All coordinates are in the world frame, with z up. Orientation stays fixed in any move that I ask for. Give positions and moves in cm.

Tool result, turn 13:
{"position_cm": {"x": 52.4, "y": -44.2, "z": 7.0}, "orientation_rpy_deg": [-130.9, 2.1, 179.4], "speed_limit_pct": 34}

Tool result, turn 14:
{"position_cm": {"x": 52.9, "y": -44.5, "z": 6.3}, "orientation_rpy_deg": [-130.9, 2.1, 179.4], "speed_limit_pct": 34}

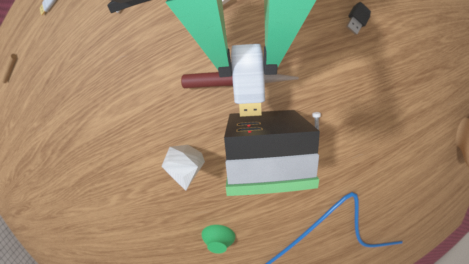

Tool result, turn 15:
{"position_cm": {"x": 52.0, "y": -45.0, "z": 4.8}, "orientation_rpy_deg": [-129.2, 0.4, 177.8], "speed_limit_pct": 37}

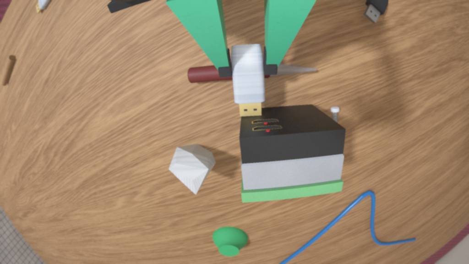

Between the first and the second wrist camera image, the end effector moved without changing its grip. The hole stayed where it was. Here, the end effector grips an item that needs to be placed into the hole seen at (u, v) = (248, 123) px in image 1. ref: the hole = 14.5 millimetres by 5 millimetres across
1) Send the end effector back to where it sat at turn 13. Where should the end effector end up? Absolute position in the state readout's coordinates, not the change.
{"x": 52.4, "y": -44.2, "z": 7.0}
